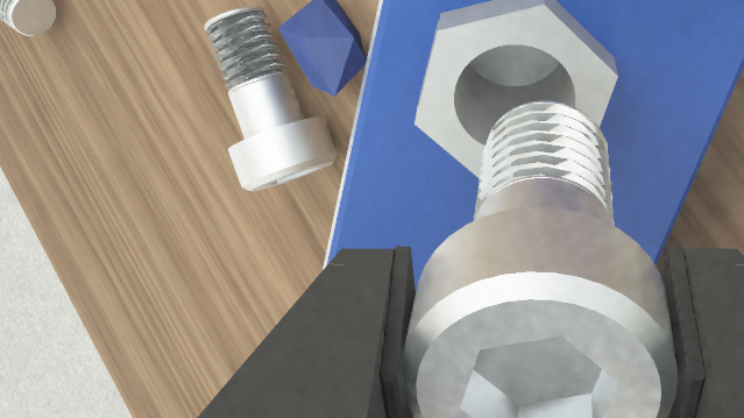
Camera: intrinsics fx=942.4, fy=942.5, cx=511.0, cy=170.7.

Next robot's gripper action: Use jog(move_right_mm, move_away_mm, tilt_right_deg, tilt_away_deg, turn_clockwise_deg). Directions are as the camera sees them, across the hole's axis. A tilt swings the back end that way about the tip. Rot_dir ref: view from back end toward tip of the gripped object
jog(-3.9, 1.2, 3, 1, 0)
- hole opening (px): (514, 100)
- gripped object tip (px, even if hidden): (545, 153)
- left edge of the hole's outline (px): (454, 102)
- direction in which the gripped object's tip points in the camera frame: [0.05, -0.51, 0.86]
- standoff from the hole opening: 17.2 mm
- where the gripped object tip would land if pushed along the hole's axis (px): (541, 91)
